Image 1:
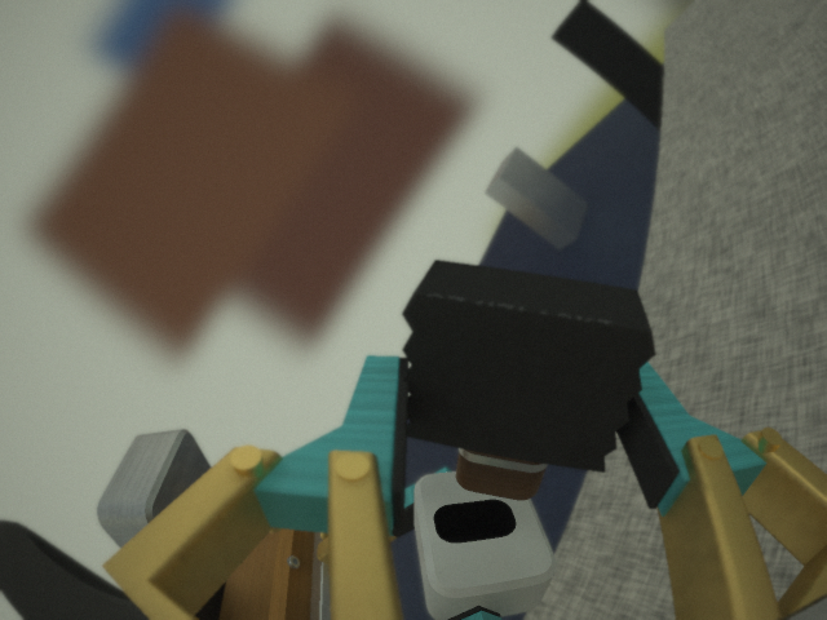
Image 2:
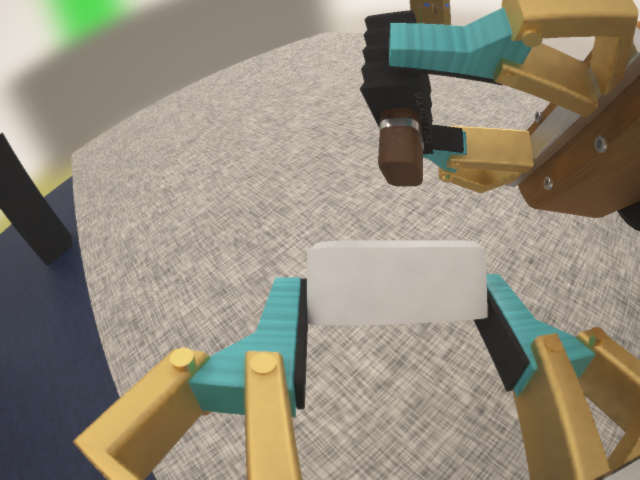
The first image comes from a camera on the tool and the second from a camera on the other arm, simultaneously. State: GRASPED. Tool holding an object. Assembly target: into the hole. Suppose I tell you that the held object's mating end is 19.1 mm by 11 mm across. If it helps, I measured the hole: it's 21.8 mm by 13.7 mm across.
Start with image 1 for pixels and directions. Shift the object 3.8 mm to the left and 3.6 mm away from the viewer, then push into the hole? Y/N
No. Swing the object's back end 6° away from the viewer, pivoting on its tip. Twist it 23° anticlockwise, as seen from its back end. Then make that move, and guide it straight in.

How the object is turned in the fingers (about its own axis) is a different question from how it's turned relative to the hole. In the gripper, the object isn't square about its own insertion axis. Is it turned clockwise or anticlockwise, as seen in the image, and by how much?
clockwise, 16°
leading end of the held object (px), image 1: [497, 478]
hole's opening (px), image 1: [475, 520]
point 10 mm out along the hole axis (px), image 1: [478, 496]
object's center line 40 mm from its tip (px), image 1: [528, 331]
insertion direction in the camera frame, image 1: [0.00, 0.91, 0.40]
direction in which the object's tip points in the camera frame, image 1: [-0.01, 0.86, 0.50]
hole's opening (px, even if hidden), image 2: [390, 249]
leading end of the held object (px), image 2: [401, 175]
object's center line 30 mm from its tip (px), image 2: [403, 90]
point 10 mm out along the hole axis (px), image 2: [389, 212]
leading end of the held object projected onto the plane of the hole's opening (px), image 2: [406, 250]
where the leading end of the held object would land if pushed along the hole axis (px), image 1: [487, 532]

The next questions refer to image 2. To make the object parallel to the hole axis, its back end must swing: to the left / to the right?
left
